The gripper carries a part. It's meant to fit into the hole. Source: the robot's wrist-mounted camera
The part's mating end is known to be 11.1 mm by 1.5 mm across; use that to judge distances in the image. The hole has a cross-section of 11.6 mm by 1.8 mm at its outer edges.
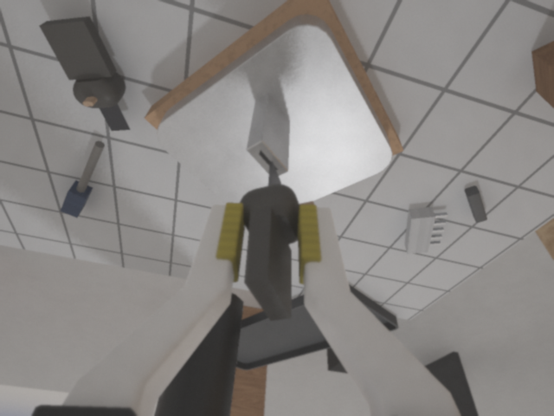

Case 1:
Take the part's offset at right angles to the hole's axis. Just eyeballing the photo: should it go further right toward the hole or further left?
It should go further left.
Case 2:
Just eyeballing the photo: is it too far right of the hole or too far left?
It's too far right.
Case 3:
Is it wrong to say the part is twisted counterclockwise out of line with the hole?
Yes
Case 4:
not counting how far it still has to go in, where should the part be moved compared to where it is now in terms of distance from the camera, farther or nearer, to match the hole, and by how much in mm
nearer, 2.5 mm
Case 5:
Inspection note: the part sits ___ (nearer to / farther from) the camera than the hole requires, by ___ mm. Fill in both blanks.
Farther from, 2.5 mm
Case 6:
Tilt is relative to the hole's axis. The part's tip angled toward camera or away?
away
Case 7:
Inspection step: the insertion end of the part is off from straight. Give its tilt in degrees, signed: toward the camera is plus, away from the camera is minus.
-2.7°
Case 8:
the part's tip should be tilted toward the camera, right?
yes
